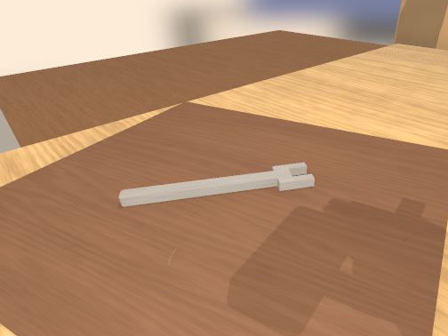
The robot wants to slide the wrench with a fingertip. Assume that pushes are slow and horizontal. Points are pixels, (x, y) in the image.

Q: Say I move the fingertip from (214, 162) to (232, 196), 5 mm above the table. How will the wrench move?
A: It slides, and turns counterclockwise by about 25° (seen from above).
